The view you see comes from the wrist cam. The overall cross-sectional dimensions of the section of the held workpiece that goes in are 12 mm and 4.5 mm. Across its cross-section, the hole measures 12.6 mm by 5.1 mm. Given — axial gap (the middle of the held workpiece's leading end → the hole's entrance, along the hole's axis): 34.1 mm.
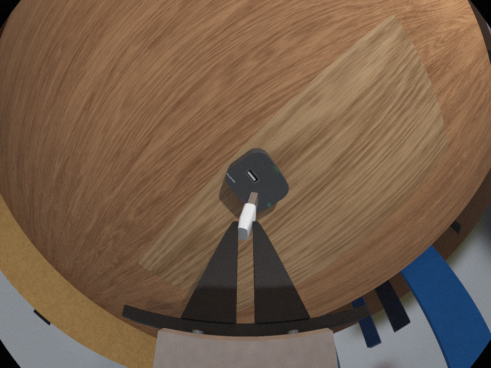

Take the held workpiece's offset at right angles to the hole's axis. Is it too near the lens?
No
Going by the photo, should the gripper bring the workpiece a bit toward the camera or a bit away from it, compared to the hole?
A bit toward the camera, 2.0 mm.
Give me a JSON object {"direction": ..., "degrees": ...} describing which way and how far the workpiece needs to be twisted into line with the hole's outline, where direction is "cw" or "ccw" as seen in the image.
{"direction": "ccw", "degrees": 37}
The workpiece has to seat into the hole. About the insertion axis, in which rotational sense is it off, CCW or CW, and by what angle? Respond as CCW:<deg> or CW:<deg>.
CW:37
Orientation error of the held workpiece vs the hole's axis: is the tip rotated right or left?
right
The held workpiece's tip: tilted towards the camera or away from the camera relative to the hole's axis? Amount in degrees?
12° towards
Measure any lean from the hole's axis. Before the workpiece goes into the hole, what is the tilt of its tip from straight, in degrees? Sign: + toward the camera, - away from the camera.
+12°
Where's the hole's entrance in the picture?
[252, 176]
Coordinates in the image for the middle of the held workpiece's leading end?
[254, 198]
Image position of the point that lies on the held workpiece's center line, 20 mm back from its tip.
[247, 221]
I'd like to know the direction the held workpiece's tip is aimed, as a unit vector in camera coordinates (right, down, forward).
[0.25, -0.61, 0.75]
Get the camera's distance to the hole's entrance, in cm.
15.2 cm
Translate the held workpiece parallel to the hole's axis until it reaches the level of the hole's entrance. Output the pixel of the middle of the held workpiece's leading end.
[252, 178]
